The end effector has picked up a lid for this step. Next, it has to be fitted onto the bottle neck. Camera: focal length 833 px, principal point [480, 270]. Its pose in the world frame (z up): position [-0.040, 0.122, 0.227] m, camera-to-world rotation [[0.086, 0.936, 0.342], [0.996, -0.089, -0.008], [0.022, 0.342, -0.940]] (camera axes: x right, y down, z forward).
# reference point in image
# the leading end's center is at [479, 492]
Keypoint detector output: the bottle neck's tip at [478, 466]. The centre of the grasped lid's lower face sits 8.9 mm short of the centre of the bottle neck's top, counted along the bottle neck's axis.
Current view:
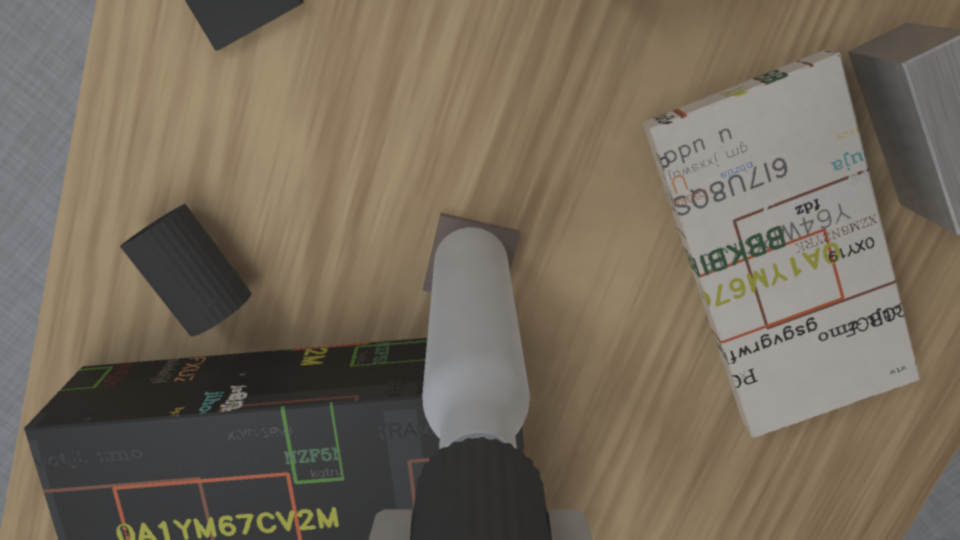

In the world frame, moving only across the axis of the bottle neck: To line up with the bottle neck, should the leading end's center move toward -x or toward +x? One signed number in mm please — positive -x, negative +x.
-1
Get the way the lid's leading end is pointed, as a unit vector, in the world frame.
[0.00, 0.01, -1.00]
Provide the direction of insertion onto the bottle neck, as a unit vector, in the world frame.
[0.00, 0.00, -1.00]
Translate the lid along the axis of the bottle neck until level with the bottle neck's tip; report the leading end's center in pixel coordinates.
[478, 461]
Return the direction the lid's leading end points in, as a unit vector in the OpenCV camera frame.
[-0.01, -0.34, 0.94]
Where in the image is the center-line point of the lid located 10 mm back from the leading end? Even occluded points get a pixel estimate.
[480, 533]
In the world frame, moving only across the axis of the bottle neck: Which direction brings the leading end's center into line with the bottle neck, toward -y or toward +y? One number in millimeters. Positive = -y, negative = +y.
0
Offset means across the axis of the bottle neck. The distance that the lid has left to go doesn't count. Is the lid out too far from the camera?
No
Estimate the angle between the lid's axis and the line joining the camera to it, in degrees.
35
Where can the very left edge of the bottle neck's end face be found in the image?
[438, 467]
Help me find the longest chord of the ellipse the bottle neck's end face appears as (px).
79
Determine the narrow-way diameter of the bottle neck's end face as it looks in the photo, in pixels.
68
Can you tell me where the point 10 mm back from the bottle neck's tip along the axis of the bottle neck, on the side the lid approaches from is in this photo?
[479, 501]
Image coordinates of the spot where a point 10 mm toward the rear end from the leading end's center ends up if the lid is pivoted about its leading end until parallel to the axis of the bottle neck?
[481, 533]
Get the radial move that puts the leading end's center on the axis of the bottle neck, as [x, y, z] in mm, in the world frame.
[0.9, -0.1, 0.0]
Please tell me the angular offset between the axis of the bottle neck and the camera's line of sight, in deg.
33
